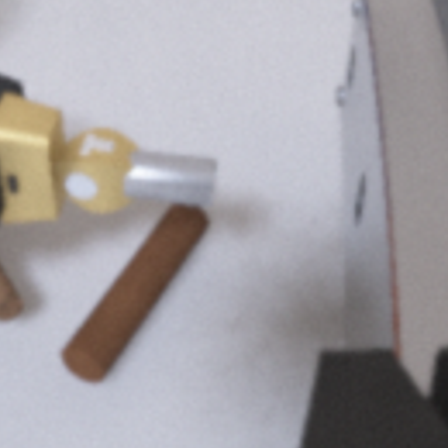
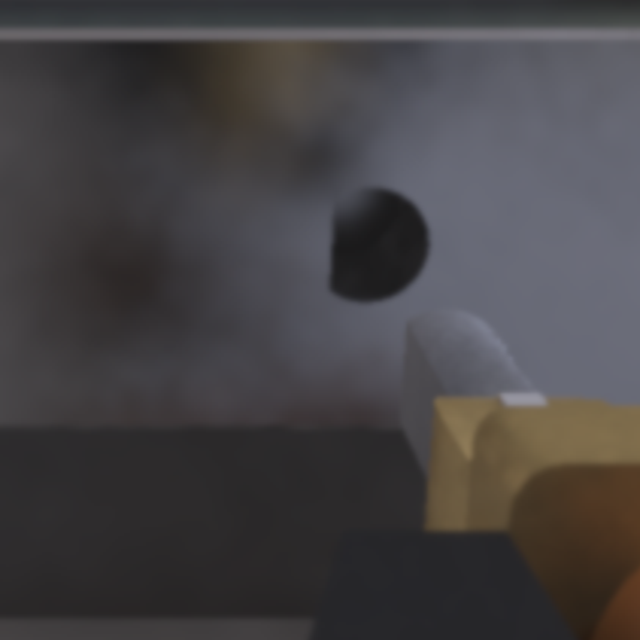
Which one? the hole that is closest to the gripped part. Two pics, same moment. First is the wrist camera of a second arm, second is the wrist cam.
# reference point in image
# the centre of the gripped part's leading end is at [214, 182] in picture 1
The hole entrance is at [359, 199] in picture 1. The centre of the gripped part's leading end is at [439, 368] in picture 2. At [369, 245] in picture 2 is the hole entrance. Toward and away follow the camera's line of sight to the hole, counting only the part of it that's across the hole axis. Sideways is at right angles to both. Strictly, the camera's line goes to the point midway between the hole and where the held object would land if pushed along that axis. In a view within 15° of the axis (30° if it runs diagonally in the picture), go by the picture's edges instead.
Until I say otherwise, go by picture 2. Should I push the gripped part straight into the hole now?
Yes. It's lined up and straight, so push it straight in.
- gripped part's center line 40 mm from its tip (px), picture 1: [13, 160]
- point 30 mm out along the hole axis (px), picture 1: [204, 181]
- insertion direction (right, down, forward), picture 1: [0.99, 0.11, -0.12]
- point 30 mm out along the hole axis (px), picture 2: [445, 379]
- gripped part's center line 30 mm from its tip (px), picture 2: [561, 584]
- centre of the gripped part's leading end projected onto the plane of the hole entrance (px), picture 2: [369, 245]
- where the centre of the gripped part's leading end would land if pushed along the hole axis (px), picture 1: [359, 199]
